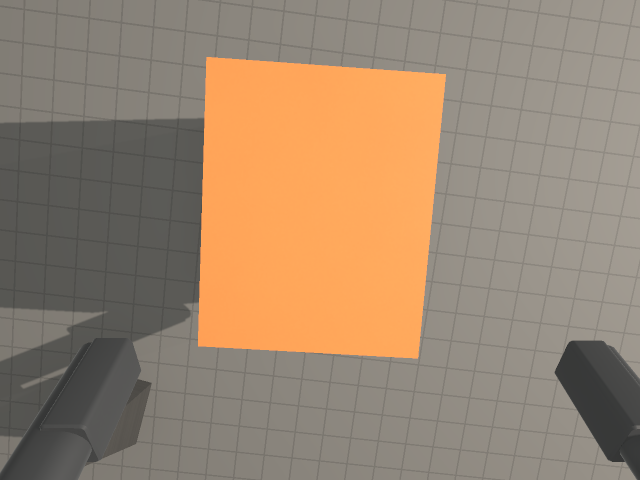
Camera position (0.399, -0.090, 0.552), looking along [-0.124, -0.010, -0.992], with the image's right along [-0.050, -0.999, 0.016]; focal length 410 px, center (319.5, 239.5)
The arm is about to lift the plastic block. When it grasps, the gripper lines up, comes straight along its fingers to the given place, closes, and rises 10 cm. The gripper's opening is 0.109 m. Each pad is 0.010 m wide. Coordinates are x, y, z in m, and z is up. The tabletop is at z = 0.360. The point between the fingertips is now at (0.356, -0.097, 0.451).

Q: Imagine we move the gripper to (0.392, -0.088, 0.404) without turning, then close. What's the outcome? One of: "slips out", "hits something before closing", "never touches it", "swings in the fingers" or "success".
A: success
